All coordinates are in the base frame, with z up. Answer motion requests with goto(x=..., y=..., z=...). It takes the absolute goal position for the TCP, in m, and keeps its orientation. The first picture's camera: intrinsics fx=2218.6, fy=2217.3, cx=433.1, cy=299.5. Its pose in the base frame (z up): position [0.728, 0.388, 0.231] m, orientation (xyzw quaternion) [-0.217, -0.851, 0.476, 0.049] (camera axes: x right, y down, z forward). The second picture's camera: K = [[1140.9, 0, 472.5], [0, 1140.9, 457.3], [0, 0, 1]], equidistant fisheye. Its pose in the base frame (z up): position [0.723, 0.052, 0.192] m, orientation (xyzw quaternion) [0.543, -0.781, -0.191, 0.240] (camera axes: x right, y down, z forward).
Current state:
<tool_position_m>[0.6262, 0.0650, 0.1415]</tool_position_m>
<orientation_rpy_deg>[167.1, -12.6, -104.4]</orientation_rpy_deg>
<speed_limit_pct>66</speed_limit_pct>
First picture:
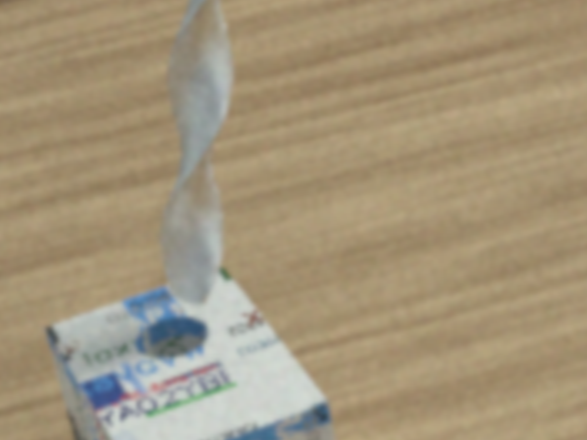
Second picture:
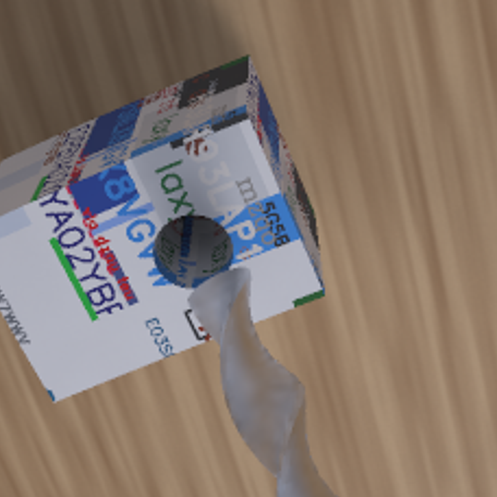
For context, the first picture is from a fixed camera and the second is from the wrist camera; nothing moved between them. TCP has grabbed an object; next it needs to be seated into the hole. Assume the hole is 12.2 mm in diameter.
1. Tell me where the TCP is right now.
[0.6262, 0.0650, 0.1415]

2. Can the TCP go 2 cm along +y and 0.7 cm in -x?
goto(x=0.6192, y=0.0850, z=0.1415)

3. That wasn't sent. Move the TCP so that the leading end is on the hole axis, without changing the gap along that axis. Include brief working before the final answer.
Now at [0.6262, 0.0650, 0.1415]
Move by [0.0047, 0.0024, 0.0000]
x: 0.6262 + 0.0047 = 0.6309
y: 0.0650 + 0.0024 = 0.0674
z: 0.1415 + 0.0000 = 0.1415
Answer: goto(x=0.6309, y=0.0674, z=0.1415)

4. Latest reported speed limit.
66%
